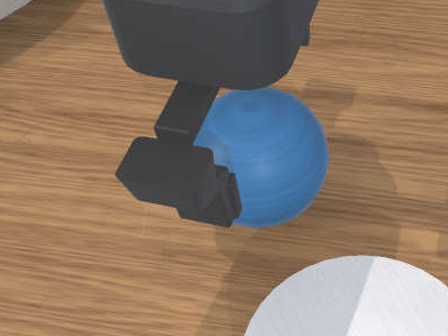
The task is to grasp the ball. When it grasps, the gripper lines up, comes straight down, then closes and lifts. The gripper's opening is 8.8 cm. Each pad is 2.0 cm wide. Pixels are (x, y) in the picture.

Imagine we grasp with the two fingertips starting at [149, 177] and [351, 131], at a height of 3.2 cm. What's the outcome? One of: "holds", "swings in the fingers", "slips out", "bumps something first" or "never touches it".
holds
